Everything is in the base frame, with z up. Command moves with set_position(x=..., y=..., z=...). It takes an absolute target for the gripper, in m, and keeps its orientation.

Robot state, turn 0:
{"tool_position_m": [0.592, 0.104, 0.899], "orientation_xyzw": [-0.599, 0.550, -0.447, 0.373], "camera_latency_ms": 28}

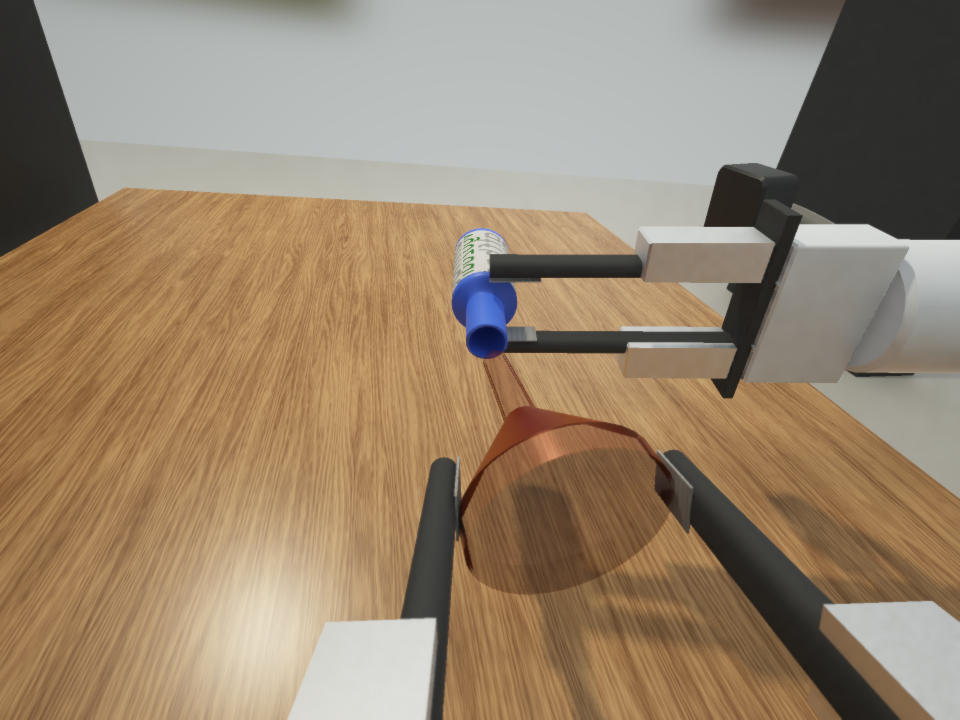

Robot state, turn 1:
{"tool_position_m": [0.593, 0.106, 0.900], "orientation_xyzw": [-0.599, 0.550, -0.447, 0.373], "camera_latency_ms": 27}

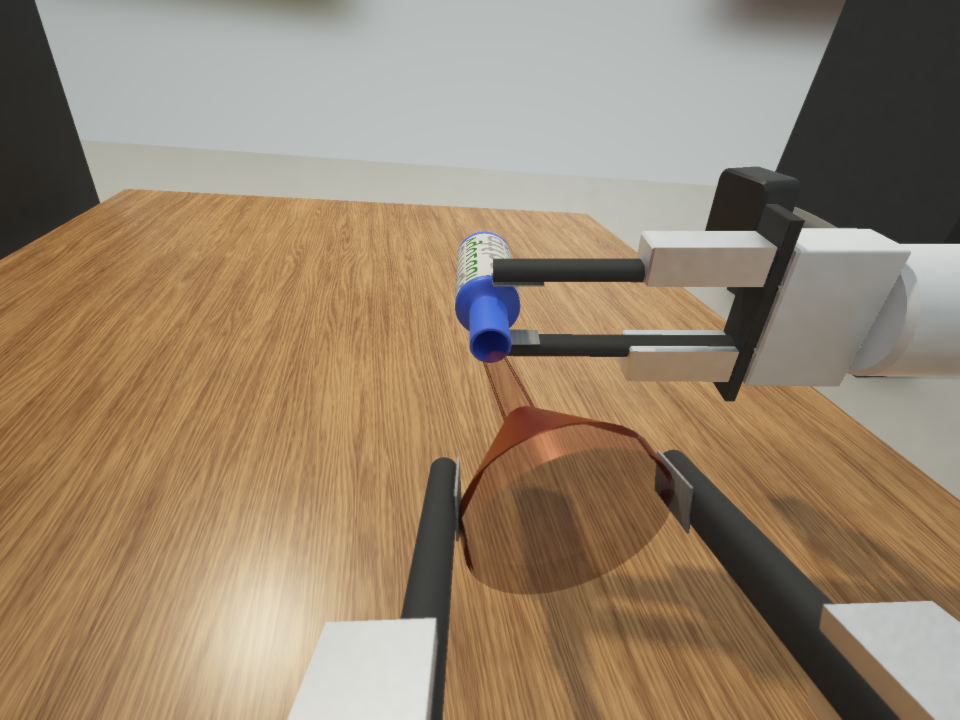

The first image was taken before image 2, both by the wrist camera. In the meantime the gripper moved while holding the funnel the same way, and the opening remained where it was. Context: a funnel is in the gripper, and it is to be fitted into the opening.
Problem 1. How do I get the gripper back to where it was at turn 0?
set_position(x=0.592, y=0.104, z=0.899)
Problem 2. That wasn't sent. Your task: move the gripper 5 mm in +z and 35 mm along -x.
set_position(x=0.558, y=0.106, z=0.905)
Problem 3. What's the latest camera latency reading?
27 ms
